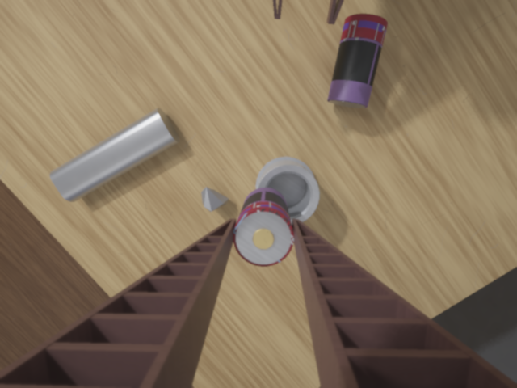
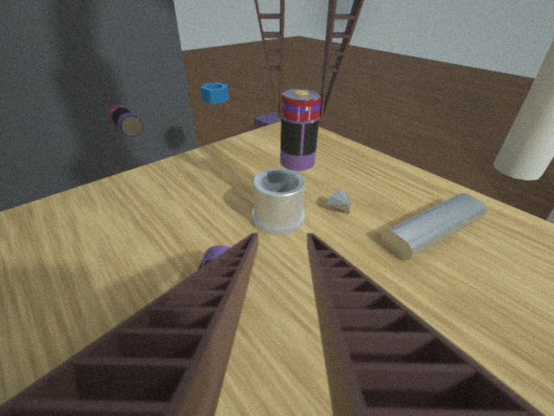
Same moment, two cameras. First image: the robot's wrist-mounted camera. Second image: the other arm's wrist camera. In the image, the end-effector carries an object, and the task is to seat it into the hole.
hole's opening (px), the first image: (288,195)
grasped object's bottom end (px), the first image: (265,209)
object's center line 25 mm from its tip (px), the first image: (264,221)
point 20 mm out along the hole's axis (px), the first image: (290,203)
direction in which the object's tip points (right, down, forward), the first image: [0.04, -0.20, 0.98]
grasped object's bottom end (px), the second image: (297,162)
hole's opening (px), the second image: (278,180)
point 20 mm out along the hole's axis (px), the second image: (279,157)
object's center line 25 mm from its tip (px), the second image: (299,130)
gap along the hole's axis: 12.4 mm
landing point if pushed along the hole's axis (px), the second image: (296,176)
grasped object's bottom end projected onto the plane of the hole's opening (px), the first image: (265,204)

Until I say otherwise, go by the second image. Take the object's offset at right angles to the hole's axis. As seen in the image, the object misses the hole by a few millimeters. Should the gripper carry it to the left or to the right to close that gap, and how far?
To the left, 13.4 mm

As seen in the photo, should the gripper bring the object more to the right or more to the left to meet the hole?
It should bring it more to the left.

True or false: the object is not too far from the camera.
False

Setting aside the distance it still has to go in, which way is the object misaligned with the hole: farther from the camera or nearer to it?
Farther

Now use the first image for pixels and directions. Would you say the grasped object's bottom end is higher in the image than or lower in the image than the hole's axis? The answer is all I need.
lower

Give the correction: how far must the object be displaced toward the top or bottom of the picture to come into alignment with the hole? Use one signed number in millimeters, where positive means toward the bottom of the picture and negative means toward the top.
-5.4 mm
